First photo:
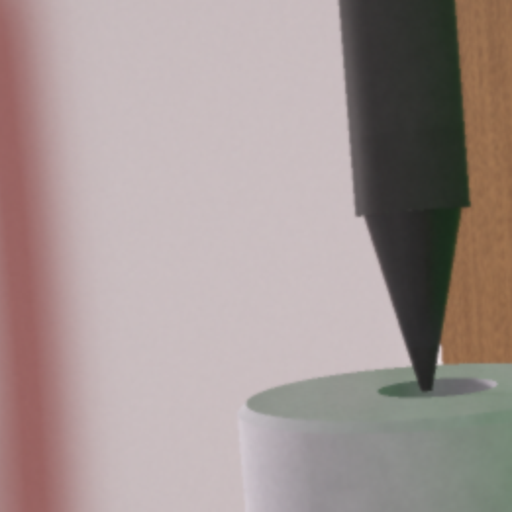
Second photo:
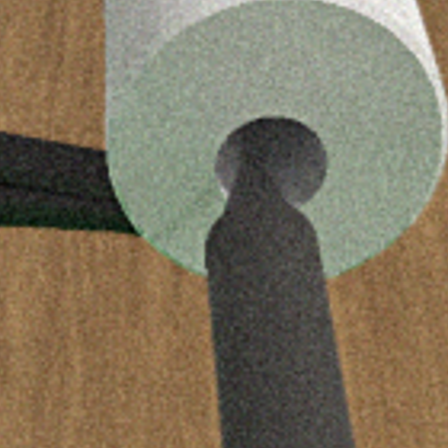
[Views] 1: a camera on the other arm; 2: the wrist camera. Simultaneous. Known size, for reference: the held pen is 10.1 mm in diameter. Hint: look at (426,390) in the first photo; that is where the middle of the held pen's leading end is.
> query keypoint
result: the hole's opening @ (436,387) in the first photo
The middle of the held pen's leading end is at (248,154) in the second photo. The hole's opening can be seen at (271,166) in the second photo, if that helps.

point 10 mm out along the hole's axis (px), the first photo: (428,277)
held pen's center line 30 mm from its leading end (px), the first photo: (400,48)
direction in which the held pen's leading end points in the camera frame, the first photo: [0.08, 1.00, 0.04]
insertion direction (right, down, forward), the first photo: [0.08, 1.00, 0.04]
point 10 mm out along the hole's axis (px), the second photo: (280,224)
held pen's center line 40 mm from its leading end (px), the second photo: (285,426)
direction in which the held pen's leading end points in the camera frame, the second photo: [-0.05, -0.67, 0.74]
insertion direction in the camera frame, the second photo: [-0.05, -0.67, 0.74]
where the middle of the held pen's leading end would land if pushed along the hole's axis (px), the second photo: (248,154)
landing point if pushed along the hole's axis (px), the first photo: (426,392)

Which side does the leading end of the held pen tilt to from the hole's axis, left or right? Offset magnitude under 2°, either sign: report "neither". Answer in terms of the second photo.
neither

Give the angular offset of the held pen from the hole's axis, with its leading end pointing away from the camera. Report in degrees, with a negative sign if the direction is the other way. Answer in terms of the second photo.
0

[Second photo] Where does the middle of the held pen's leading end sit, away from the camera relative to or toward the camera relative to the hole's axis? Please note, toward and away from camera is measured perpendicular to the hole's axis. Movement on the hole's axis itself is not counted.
toward
